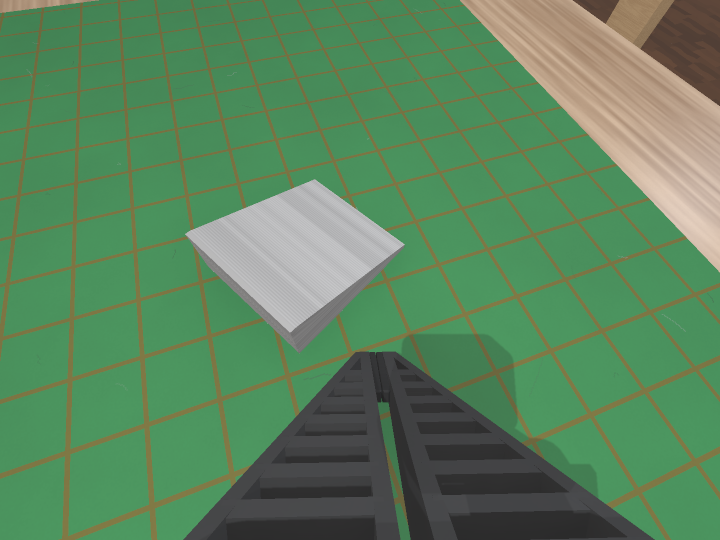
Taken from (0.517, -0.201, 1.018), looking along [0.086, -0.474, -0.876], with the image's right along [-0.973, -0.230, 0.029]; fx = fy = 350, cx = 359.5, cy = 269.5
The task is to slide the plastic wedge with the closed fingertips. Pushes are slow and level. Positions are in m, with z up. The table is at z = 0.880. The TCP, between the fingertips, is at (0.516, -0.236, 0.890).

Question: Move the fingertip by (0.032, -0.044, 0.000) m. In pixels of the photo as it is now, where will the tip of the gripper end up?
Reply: (325, 241)

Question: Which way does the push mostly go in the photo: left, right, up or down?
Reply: up

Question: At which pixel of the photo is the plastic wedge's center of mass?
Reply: (291, 259)

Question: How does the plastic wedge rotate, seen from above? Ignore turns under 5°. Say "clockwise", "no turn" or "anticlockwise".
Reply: anticlockwise
